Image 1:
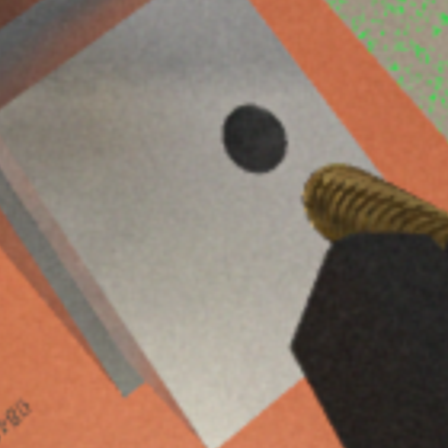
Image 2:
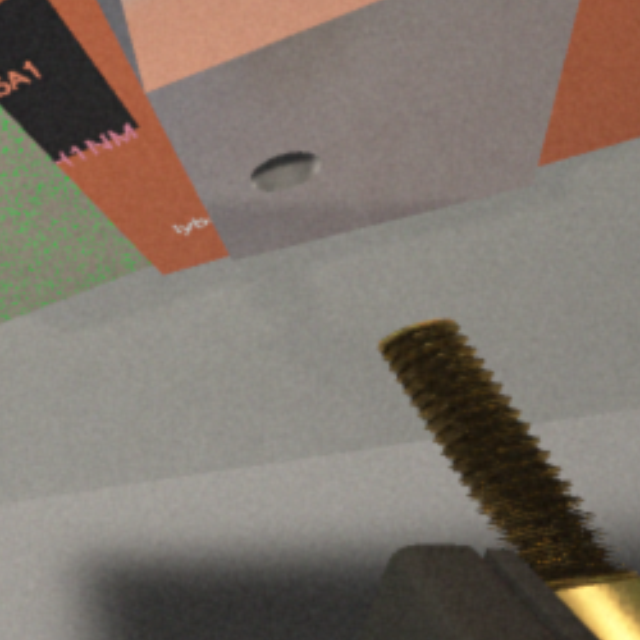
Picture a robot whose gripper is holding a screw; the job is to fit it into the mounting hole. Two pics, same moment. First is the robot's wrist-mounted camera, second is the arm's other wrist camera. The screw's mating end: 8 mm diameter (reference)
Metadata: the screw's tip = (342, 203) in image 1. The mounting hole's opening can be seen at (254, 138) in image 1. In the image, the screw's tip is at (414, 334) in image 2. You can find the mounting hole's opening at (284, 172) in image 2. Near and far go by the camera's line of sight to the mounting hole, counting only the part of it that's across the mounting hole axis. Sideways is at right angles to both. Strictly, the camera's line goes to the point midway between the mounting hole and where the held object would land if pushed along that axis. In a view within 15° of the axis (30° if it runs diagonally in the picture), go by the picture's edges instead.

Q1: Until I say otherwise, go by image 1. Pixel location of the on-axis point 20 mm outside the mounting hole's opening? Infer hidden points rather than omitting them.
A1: (375, 180)
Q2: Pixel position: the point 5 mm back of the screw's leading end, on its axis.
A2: (376, 223)
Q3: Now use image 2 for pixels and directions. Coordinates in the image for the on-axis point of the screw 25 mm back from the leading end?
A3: (598, 611)
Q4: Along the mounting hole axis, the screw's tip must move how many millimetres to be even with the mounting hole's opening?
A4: 23 mm
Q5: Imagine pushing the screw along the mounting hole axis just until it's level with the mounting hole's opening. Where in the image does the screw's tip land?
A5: (335, 166)
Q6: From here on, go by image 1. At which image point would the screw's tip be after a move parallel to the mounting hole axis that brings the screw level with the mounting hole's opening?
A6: (209, 149)
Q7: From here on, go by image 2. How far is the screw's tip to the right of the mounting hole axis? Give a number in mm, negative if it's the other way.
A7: 6
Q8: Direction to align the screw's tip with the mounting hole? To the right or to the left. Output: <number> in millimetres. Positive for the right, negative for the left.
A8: -6
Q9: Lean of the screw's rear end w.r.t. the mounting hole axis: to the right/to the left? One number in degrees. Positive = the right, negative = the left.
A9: 8
